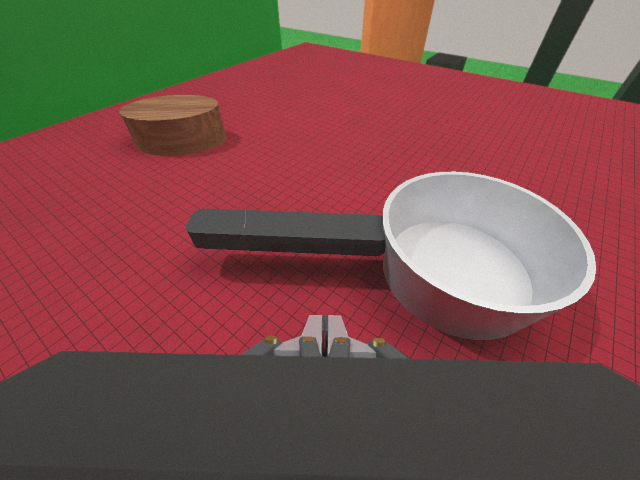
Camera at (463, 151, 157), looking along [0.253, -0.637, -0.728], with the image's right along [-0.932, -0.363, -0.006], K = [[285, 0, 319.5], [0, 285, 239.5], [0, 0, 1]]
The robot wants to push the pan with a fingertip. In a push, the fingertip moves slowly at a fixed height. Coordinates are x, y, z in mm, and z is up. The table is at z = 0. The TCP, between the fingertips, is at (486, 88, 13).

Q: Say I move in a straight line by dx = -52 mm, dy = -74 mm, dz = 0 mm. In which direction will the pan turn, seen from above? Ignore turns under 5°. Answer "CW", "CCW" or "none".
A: none
